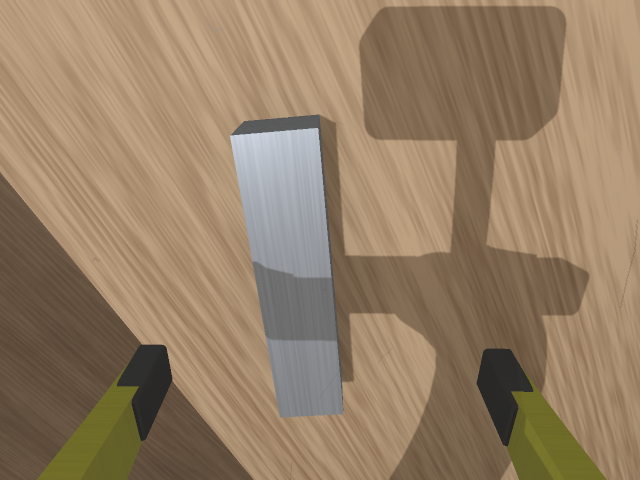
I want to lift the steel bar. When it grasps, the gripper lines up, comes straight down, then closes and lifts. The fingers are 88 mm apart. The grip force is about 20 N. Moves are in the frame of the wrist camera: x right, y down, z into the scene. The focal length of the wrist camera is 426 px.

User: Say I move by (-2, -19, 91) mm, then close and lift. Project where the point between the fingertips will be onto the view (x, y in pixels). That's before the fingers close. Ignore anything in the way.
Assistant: (318, 272)

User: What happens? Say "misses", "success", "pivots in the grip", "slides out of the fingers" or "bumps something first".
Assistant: success

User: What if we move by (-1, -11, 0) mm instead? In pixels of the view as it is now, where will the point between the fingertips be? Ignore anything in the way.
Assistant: (322, 327)

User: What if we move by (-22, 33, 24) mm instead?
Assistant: (260, 441)
